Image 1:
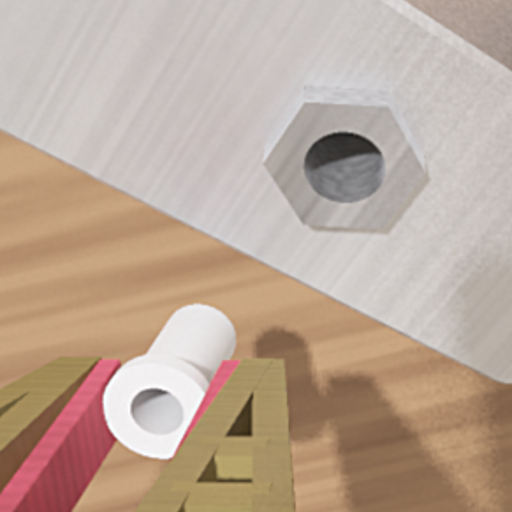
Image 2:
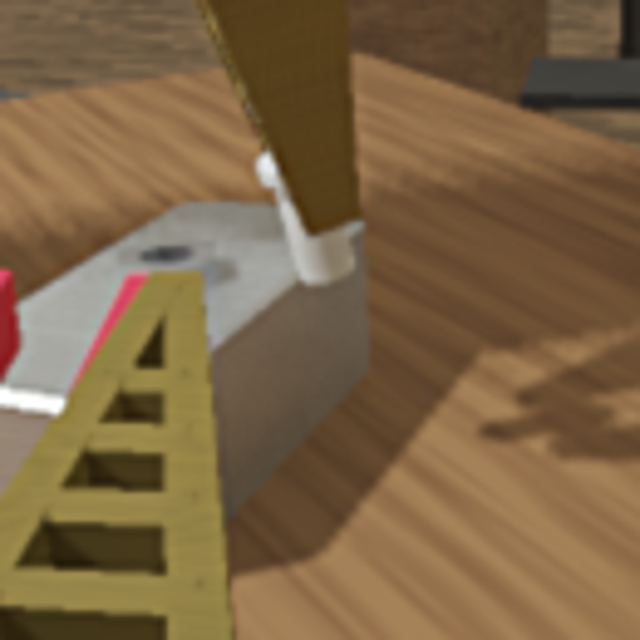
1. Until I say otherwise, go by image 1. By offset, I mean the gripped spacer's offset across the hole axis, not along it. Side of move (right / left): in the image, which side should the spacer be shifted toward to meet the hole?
Right

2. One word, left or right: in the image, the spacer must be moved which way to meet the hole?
right

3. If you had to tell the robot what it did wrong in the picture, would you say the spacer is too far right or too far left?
I'd say it's too far left.

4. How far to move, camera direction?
23.1 mm toward the camera.

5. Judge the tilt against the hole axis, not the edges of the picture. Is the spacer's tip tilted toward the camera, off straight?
No.

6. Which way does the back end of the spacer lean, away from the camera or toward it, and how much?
Toward the camera, 12.0 degrees.

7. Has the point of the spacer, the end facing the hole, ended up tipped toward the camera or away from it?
Away from it

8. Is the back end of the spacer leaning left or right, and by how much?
Left, 8.5°
